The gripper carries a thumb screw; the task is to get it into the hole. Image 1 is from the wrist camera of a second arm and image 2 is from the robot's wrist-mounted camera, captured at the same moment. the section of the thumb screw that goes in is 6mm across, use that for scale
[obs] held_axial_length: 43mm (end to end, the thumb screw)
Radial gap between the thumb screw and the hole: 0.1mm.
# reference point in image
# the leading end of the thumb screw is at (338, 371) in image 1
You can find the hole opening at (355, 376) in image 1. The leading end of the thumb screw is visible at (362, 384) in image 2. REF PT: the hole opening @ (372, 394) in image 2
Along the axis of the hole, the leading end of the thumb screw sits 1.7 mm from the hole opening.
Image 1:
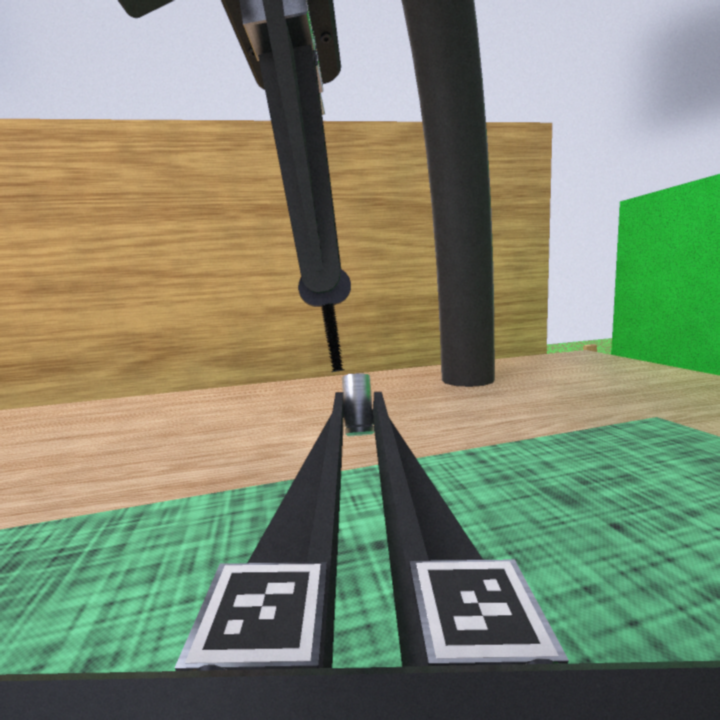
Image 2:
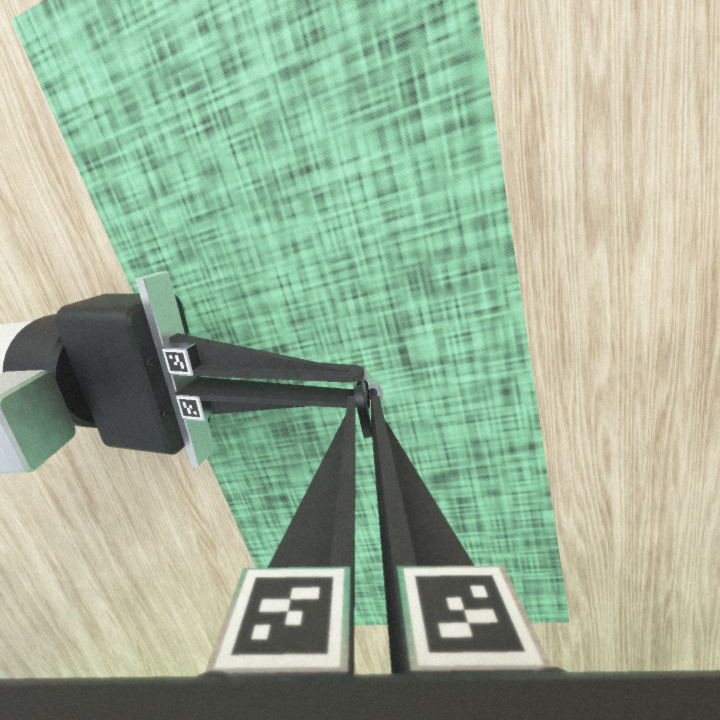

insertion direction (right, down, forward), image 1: [0.07, 0.97, -0.25]
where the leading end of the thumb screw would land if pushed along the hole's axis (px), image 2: (361, 383)
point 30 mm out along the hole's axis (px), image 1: (351, 310)
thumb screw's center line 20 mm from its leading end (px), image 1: (330, 323)
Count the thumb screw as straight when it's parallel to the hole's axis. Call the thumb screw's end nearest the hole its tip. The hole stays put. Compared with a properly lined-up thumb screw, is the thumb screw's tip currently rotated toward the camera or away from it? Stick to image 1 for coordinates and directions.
The tip is rotated 13° away from the camera.
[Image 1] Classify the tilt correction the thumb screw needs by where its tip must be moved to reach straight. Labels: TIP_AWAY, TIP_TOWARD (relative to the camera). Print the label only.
TIP_TOWARD
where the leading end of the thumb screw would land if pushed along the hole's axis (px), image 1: (338, 375)
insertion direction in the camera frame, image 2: [-0.25, -0.31, 0.92]
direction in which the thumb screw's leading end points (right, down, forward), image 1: [0.16, 0.99, -0.01]
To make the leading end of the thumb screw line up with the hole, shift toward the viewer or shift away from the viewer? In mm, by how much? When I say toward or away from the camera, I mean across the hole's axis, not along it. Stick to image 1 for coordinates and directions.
5.1 mm away
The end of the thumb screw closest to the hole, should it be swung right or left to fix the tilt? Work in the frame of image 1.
It should be swung left.
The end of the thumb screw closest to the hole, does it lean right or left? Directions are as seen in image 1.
It leans right.
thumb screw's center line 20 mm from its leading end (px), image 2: (363, 398)
